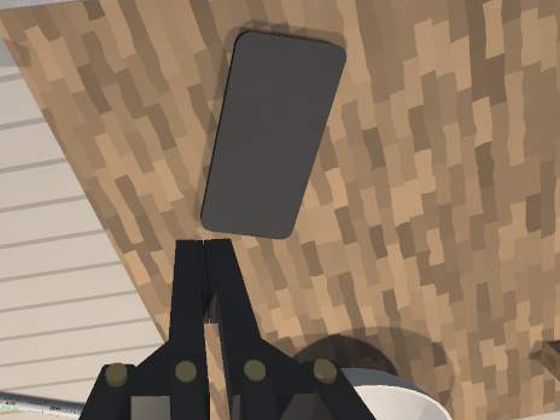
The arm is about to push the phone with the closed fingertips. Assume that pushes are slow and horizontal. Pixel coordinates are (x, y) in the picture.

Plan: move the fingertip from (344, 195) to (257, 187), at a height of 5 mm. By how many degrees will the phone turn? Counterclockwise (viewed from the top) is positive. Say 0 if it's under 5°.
-26
